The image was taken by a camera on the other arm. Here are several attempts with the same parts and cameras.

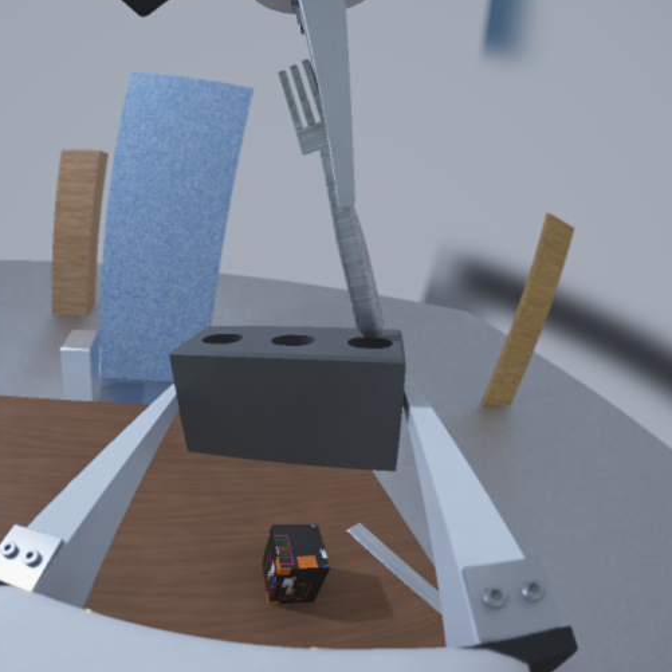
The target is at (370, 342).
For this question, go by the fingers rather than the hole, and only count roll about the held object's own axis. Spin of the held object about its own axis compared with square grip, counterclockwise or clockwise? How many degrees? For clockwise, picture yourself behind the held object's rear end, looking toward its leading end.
clockwise, 23°
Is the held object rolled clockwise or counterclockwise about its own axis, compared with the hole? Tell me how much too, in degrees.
clockwise, 16°

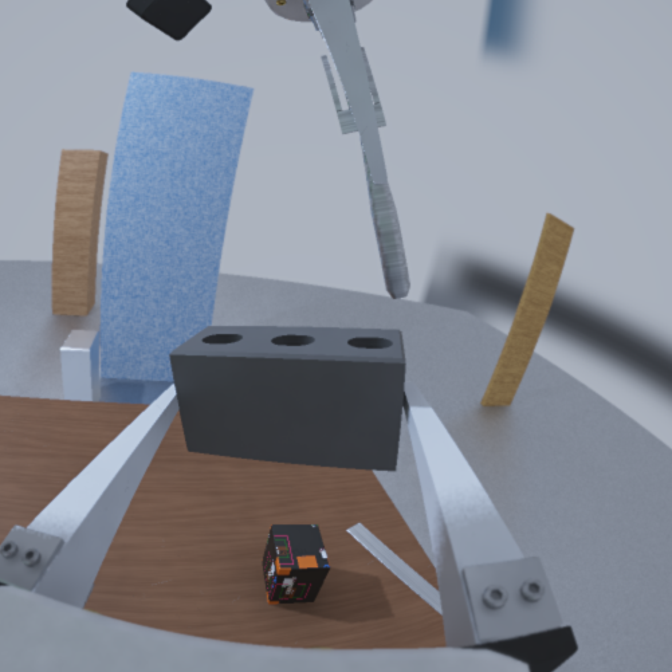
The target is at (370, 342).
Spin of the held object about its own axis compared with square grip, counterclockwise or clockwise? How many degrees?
0°
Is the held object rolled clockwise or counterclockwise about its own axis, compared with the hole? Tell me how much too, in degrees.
0°

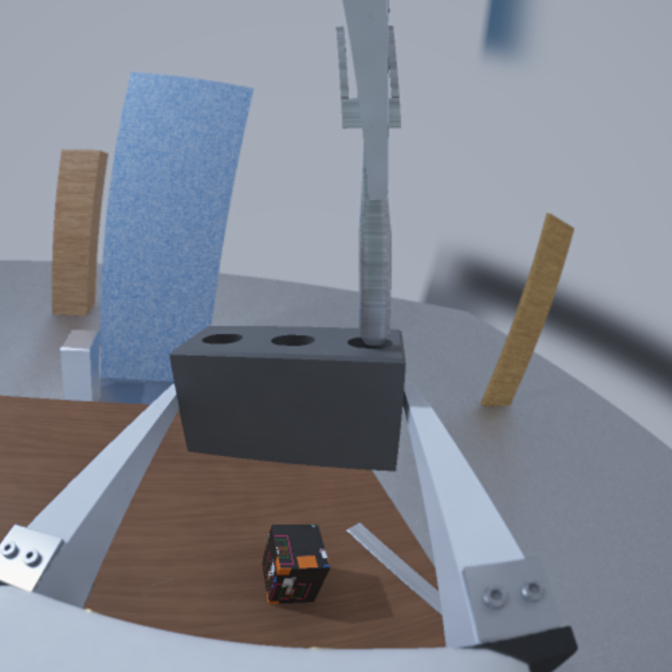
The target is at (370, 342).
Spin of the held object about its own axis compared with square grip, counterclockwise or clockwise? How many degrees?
counterclockwise, 2°
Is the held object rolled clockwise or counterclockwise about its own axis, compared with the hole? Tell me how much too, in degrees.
counterclockwise, 1°
